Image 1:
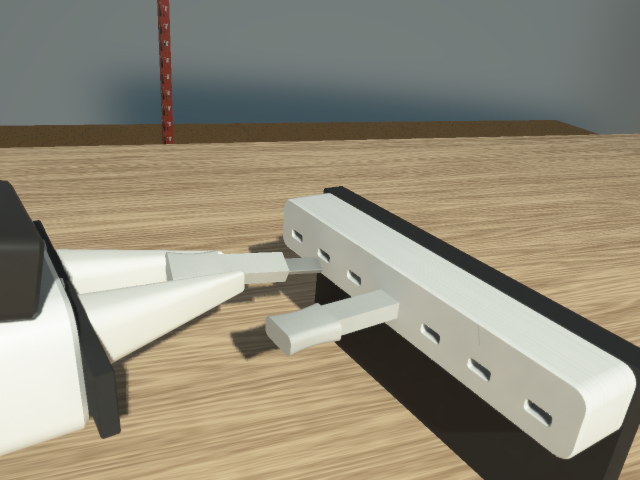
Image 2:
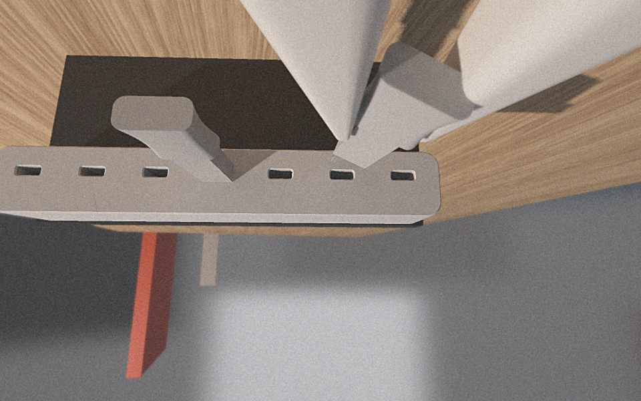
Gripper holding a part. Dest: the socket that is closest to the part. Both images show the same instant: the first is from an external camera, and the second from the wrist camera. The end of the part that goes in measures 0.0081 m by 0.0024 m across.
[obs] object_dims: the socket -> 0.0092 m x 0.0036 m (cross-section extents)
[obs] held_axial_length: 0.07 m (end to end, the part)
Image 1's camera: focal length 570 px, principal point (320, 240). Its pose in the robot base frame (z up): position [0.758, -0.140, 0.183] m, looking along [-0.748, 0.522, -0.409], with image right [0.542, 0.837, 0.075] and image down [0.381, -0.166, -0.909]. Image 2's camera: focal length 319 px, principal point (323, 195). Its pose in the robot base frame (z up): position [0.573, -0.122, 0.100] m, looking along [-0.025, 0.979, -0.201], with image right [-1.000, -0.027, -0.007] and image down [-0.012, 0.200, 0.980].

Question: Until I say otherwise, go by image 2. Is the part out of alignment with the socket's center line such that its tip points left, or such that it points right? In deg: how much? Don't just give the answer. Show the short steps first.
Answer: Tip at (340, 162)
50 mm back along its center line: (388, 119)
If it were straight, that would be at (357, 99)
The difference has a component of 35.2 px right
At about 4.26 px/mm, that's 35.2 / 4.26 = 8.3 mm
Its back end leans asin(8.3 / 50) = 10° that way, so its tip points left
Answer: 10° left
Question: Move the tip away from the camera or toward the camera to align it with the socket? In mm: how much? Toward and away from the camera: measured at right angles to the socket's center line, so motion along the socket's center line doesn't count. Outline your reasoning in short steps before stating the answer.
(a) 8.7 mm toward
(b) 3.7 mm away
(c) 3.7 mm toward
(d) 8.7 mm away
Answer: Image 2: tip at (340, 162), socket at (342, 174)
Image 1: tip at (319, 264), socket at (323, 255)
Let g be the gap along the axis, d the offset away from image 2's camera, and s the offset to the right in image 2
s ≈ -1.8 mm
In image 2 it looks 4.2 mm out along the axis: 0.28 g + 0.96 d + 0.03 s = 4.2
In image 1 it looks 3.0 mm out along the axis: 0.85 g + 0.38 d + 0.36 s = 3.0
Solving: g = 2.7 mm, d = 3.7 mm
Answer: c
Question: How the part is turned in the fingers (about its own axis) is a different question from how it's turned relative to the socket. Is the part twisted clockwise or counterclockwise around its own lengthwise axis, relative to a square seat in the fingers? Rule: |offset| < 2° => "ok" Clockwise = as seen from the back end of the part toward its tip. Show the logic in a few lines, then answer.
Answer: Across its tip, its midline runs from (331, 158) to (349, 166)
Square in the fingers, that would run from (331, 162) to (350, 163)
So it's rolled about 23° clockwise
Answer: Clockwise
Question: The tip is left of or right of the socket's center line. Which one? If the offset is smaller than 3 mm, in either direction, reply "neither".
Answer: neither
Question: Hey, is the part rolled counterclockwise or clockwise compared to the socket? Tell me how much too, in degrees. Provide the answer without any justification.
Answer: 22° clockwise
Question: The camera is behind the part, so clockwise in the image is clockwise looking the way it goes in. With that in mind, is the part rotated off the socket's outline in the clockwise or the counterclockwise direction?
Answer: It's rotated off in the clockwise direction.
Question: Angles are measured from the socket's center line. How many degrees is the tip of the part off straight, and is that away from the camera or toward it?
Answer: 3°, away from the camera
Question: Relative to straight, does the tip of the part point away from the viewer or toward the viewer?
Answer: away
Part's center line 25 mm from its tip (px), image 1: (269, 267)
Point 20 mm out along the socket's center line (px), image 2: (347, 158)
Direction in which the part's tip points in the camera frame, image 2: [-0.17, 0.11, 0.98]
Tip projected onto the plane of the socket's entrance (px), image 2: (340, 164)
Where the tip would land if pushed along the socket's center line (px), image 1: (323, 263)
